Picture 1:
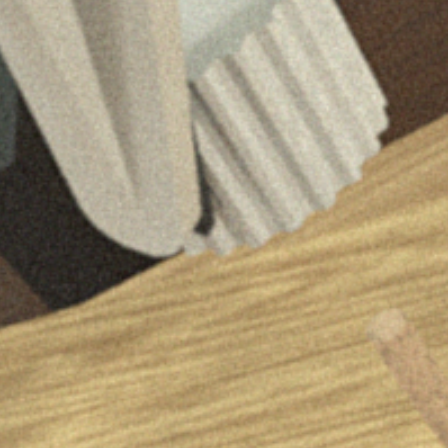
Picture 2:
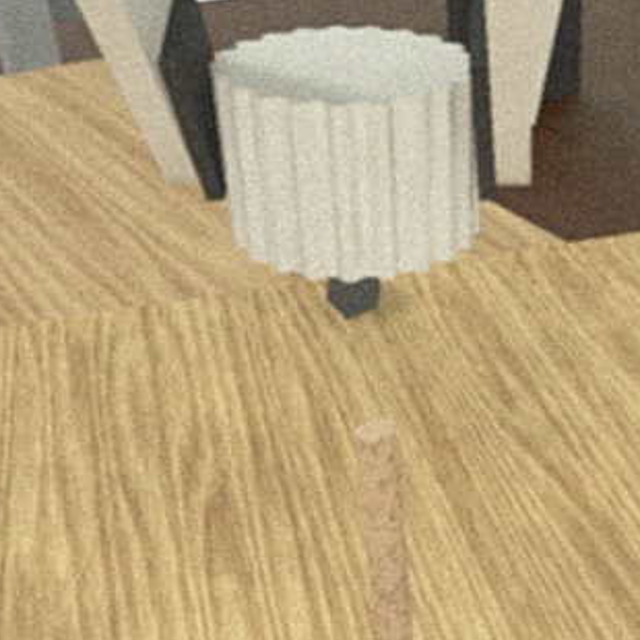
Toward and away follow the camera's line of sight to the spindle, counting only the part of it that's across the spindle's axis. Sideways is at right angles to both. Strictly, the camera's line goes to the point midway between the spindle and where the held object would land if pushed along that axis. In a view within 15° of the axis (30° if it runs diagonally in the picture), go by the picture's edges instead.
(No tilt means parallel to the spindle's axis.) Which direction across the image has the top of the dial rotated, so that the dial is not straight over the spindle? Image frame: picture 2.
Right

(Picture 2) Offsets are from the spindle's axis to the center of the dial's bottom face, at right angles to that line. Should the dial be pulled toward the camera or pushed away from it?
pulled

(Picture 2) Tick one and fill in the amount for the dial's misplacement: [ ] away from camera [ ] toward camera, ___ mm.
Away from camera, 1.1 mm

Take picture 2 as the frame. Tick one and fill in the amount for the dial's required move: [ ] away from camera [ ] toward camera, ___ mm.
Toward camera, 1.1 mm
